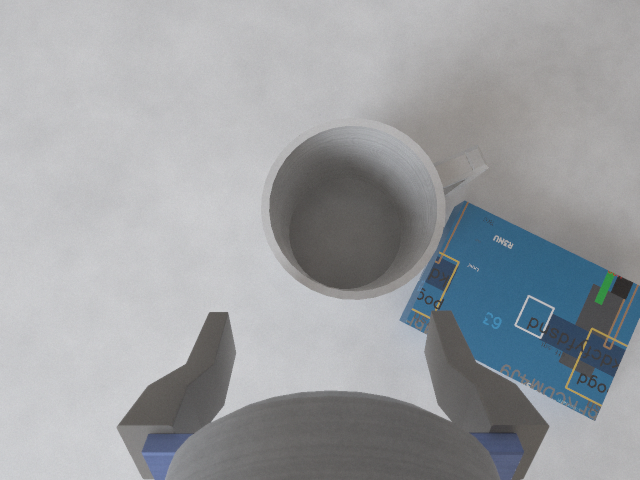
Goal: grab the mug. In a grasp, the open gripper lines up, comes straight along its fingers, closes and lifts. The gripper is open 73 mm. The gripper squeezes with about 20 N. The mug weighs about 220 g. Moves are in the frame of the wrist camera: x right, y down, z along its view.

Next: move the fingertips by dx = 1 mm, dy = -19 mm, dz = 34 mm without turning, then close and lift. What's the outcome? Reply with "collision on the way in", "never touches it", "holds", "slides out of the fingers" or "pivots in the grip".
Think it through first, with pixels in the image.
Open fingertips: [251, 275] and [411, 274]
Their height above the table: 76 mm
Way in: a finger hits the mug at [419, 269].
Answer: collision on the way in

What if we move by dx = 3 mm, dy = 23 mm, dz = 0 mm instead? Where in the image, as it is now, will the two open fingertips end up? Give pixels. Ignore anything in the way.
[241, 395] and [435, 394]

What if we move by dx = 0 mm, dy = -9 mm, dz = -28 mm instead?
[213, 324] and [451, 322]

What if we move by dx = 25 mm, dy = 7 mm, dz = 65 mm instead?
[304, 319] and [442, 318]

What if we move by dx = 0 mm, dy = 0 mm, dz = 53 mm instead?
[255, 309] and [399, 308]
